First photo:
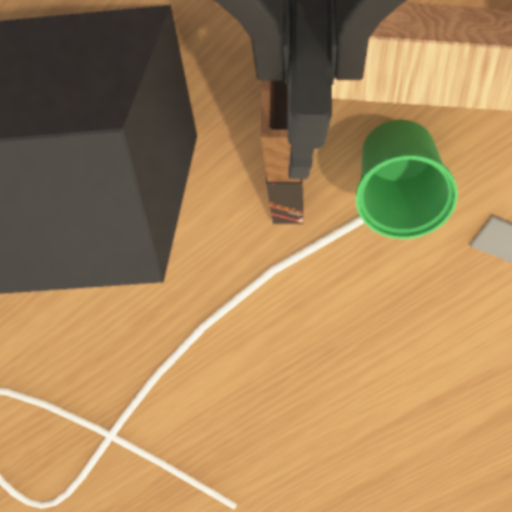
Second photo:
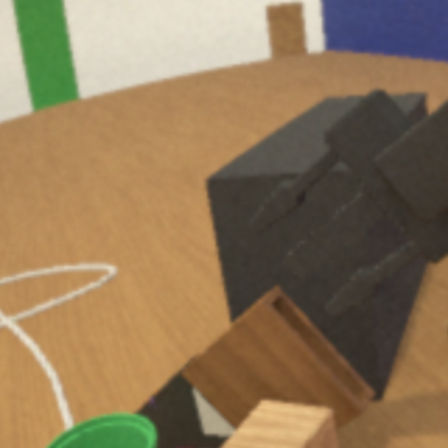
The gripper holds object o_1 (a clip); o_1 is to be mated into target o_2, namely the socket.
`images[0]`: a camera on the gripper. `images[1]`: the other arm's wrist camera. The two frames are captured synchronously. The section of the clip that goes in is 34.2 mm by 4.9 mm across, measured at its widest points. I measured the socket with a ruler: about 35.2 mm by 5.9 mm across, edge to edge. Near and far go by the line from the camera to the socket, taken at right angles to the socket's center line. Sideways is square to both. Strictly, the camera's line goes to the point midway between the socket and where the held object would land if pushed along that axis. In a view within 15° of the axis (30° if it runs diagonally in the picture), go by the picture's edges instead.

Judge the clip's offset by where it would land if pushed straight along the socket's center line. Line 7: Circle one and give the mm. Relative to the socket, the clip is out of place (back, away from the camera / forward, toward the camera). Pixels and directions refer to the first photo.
Forward, toward the camera, 21.2 mm

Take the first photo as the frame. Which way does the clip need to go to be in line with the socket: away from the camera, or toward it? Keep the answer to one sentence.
It needs to go away from the camera.

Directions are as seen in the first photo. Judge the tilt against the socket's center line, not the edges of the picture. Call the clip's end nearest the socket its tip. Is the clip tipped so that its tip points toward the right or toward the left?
Its tip points toward the left.

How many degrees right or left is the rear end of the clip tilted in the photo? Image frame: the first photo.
4° right.

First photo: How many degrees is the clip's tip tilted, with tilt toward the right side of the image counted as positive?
-4°

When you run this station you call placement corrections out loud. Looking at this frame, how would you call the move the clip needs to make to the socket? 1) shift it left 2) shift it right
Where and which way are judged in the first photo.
1

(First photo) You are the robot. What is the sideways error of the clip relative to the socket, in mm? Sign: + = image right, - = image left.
+4.0 mm

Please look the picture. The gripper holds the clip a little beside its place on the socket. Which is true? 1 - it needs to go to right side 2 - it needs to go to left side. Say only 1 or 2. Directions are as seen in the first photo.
2
